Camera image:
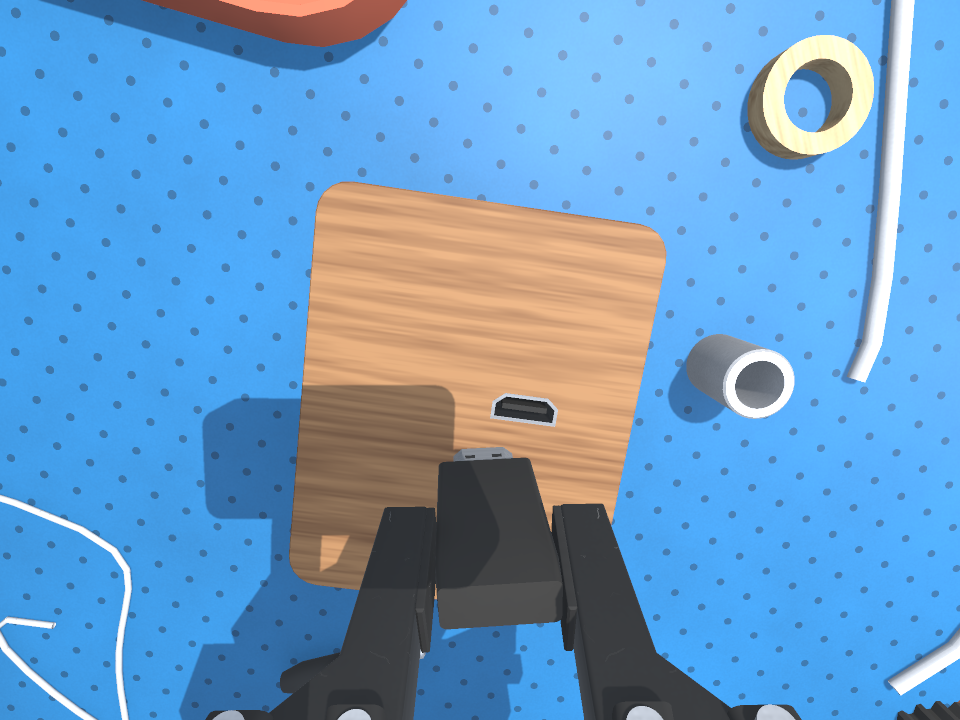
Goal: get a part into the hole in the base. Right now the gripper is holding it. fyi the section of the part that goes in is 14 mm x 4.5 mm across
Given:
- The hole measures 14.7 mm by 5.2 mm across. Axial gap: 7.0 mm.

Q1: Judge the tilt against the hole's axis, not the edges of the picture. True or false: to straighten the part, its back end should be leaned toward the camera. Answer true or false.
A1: true
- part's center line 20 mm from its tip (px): [488, 503]
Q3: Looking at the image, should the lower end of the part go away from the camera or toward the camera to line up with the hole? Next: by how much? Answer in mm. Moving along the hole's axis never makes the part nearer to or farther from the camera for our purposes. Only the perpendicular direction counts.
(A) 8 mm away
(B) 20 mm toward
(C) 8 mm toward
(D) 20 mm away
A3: C
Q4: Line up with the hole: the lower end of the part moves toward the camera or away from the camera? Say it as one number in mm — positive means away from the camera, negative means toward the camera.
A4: -8
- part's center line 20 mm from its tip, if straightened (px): [484, 492]
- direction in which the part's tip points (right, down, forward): [-0.05, -0.32, 0.95]
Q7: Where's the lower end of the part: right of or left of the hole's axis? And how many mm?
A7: left, 12 mm
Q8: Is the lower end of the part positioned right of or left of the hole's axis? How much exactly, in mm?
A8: left, 12 mm
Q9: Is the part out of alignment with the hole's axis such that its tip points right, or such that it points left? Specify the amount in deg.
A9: left, 1.5°
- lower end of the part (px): [482, 455]
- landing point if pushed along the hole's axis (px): [482, 445]
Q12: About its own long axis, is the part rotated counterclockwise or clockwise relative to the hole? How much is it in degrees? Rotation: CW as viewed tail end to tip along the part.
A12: counterclockwise, 10.0°
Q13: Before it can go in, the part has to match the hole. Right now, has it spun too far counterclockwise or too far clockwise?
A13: counterclockwise
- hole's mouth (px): [524, 409]
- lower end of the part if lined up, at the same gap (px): [527, 417]
